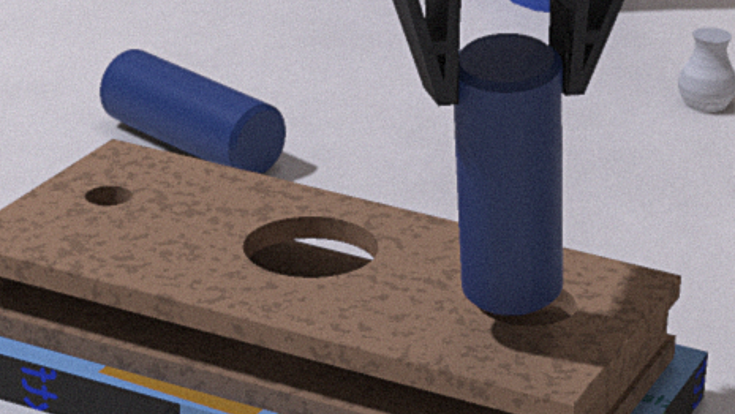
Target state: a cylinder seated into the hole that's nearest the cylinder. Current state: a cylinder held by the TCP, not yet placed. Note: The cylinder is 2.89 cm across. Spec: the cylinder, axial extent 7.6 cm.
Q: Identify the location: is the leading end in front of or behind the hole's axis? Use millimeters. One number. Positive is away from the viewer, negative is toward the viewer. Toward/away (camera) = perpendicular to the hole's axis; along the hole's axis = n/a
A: -17
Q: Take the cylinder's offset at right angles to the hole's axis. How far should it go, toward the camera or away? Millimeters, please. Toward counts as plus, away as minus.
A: -17 mm
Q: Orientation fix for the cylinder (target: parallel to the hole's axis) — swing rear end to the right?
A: Yes
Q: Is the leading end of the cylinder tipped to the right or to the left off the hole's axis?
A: Right
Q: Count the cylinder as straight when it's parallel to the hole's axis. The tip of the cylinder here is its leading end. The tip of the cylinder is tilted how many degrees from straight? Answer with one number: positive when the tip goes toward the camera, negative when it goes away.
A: -9°
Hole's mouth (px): x=527, y=300
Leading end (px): x=512, y=288
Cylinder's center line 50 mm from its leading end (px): x=508, y=140
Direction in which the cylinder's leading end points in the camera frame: [-0.01, 0.78, 0.63]
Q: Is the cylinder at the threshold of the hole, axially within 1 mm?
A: No
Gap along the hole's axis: 13 mm
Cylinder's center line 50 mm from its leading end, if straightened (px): x=519, y=126
